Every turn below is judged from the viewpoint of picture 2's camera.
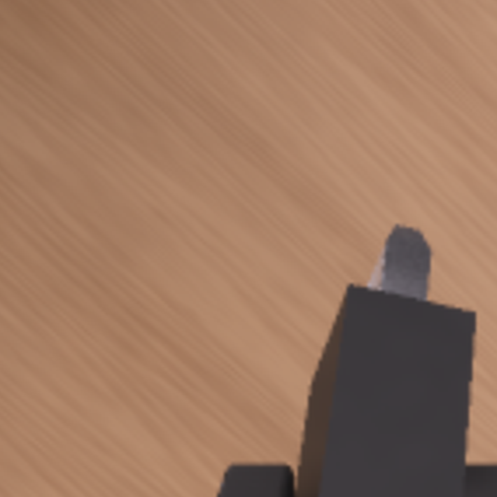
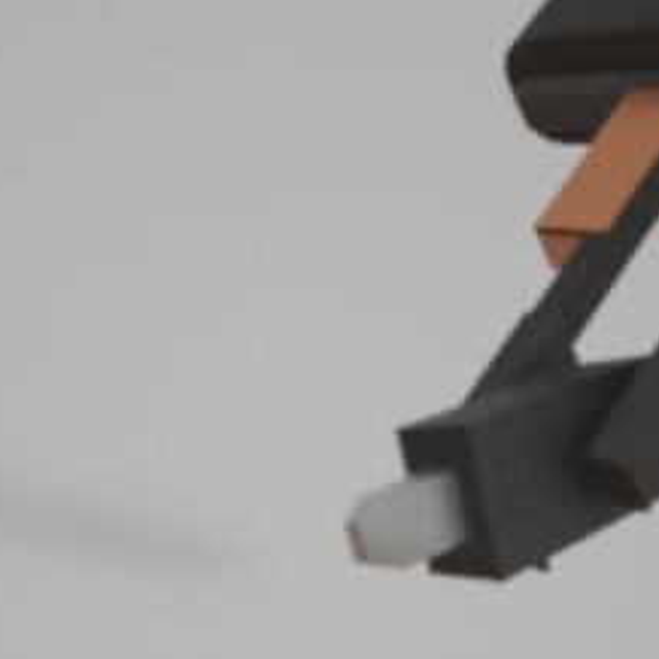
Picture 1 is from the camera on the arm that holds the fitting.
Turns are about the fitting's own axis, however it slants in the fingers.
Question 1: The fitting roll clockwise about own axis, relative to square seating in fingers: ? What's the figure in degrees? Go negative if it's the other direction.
-16
